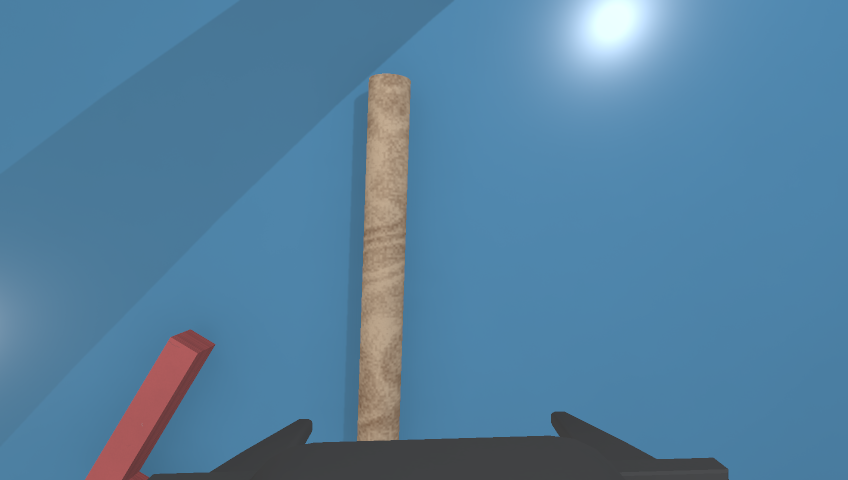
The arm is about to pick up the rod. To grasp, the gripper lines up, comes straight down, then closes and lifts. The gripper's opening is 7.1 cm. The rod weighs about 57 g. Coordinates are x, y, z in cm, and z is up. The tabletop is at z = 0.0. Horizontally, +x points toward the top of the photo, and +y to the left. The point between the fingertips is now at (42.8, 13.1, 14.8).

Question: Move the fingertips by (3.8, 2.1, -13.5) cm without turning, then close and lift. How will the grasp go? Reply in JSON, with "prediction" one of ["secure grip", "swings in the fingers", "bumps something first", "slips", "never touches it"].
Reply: {"prediction": "secure grip"}

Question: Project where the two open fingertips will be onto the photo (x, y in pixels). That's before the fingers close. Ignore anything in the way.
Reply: (330, 269) and (455, 265)

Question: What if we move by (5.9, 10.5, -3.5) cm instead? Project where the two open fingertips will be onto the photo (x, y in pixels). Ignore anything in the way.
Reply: (47, 229) and (240, 223)
